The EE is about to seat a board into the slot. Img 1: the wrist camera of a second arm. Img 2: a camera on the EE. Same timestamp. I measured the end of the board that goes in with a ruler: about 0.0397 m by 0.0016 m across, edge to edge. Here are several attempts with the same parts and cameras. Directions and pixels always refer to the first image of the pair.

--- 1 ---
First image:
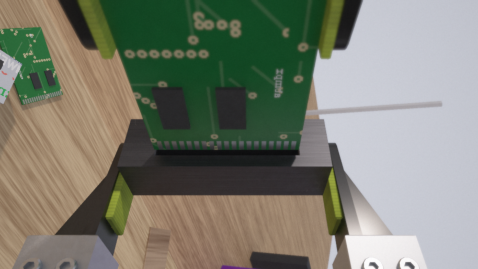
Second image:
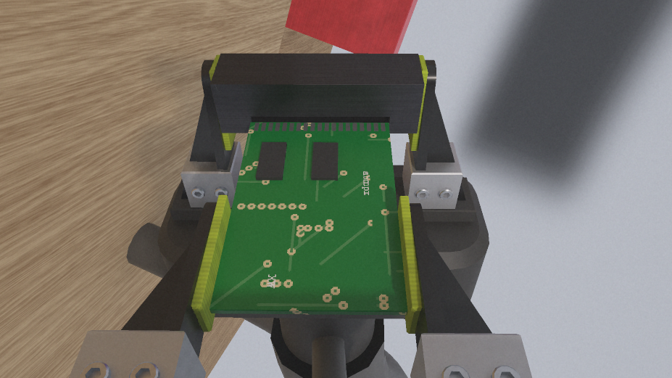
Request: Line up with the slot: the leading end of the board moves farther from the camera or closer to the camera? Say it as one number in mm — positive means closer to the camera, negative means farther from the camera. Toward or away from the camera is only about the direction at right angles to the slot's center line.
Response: 0.0
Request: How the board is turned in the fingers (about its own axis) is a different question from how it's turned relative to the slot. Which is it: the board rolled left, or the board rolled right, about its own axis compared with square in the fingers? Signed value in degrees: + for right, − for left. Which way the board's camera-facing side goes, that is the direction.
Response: 0
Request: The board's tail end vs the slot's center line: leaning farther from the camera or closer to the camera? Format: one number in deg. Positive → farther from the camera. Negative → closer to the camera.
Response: 0
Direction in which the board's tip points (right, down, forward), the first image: [0.00, 0.62, 0.79]

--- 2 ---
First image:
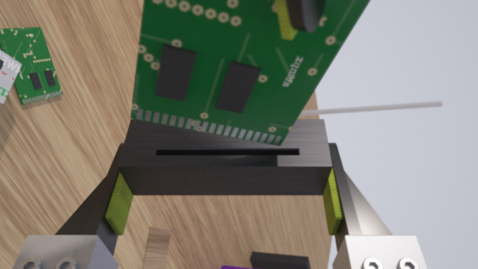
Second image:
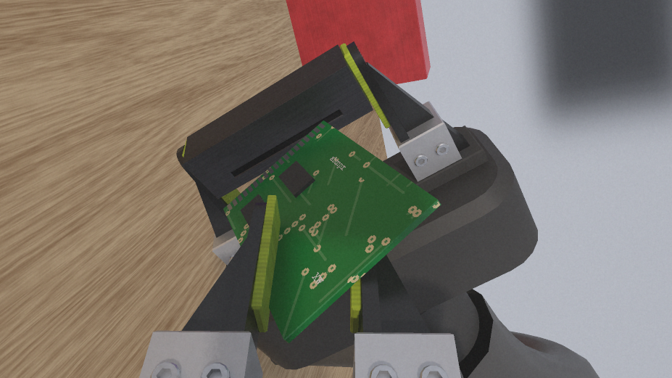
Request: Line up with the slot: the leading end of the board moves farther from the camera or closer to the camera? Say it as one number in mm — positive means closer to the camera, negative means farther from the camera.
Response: 1.0
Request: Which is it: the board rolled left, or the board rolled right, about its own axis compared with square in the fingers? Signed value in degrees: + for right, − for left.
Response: 36
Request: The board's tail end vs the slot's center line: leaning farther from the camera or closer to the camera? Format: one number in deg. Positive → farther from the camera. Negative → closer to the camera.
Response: 1
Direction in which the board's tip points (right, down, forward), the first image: [-0.33, 0.64, 0.70]

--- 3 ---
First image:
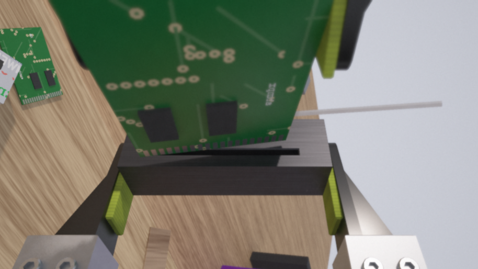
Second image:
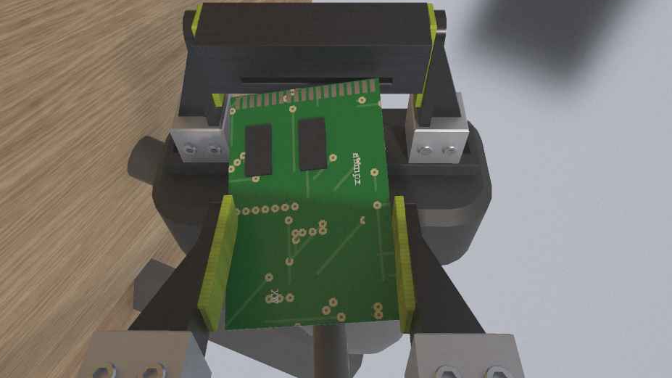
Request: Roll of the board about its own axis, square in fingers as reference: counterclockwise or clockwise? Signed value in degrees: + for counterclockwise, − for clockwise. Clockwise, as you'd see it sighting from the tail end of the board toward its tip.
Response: 9
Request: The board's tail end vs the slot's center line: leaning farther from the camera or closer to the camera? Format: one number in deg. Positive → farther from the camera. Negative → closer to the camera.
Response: -13
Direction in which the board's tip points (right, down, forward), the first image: [-0.06, 0.43, 0.90]
